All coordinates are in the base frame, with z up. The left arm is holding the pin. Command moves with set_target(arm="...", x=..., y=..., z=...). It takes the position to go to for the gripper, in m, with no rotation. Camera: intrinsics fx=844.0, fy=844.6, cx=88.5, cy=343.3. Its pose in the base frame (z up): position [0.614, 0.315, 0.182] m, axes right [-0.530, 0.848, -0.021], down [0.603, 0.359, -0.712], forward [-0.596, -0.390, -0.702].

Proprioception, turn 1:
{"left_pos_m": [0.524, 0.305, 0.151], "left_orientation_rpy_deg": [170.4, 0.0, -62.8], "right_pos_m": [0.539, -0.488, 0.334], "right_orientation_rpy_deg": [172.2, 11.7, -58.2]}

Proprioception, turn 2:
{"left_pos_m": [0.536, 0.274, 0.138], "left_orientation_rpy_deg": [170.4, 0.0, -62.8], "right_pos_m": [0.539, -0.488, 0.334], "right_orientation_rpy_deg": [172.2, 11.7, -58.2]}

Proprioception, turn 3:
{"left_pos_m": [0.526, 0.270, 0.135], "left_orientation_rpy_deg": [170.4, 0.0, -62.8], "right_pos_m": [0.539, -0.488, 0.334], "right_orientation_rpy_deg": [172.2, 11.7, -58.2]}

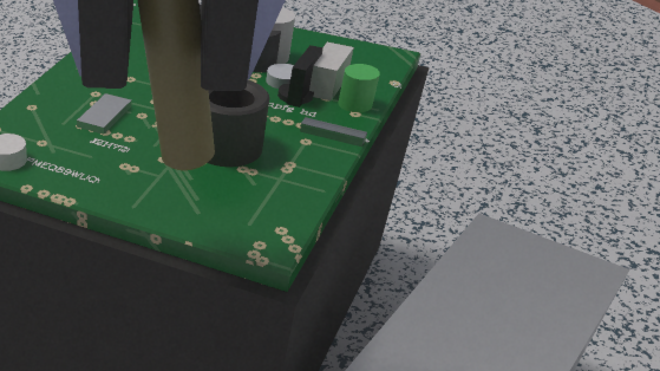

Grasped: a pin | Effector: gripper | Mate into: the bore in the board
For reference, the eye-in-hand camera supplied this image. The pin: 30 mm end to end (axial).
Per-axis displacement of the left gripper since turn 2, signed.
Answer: [-0.010, -0.004, -0.003]

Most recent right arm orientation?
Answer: [172.2, 11.7, -58.2]

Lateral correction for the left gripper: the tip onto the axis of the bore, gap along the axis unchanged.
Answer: set_target(arm="left", x=0.498, y=0.264, z=0.135)

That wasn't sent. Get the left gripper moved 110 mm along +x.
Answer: set_target(arm="left", x=0.636, y=0.270, z=0.135)
